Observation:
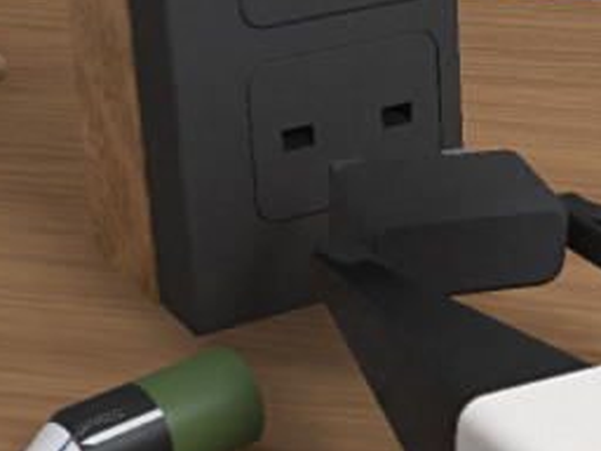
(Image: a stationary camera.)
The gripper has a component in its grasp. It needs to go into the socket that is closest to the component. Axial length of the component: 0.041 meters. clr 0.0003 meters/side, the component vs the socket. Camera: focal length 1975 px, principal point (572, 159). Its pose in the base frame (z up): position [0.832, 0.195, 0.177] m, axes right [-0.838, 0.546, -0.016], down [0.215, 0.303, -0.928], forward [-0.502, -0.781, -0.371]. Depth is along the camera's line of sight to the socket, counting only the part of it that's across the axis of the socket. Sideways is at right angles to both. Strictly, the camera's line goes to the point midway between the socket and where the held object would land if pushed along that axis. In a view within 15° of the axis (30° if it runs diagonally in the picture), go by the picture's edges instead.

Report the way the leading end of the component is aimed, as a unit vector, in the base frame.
[-0.20, -0.98, 0.04]
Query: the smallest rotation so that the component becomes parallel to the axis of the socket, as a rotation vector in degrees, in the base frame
[3, 0, 12]
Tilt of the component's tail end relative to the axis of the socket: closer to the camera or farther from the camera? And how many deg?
7 deg closer
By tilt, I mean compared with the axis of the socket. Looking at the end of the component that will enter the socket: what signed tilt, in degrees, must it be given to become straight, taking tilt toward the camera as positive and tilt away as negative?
7°
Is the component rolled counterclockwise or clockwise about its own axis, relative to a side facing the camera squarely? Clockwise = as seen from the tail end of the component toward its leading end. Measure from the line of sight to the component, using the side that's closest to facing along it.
Clockwise
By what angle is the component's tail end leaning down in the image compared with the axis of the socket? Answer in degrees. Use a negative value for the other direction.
9
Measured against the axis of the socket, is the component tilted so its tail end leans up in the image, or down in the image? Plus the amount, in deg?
9 deg down
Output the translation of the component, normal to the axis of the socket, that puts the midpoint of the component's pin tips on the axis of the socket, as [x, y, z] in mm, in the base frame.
[-1.0, 0.0, 0.0]
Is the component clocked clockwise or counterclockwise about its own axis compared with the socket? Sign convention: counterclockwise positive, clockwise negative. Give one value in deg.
-4
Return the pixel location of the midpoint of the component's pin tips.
(399, 163)
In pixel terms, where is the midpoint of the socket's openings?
(348, 126)
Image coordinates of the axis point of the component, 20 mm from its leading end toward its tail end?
(432, 205)
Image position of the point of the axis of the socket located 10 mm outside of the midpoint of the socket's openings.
(371, 141)
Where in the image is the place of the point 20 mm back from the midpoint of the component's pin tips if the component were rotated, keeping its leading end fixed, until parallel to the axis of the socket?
(452, 196)
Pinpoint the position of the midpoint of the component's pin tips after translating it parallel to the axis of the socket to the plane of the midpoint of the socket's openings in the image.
(344, 127)
